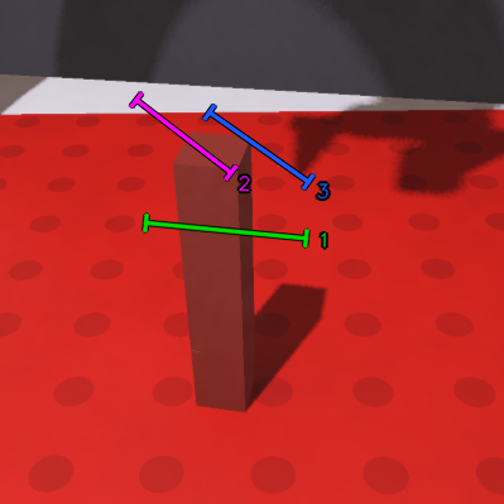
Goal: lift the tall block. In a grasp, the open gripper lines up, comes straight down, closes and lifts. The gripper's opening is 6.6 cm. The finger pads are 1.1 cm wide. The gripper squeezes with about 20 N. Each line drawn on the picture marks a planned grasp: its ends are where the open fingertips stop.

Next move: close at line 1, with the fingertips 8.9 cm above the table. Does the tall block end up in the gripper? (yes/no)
yes
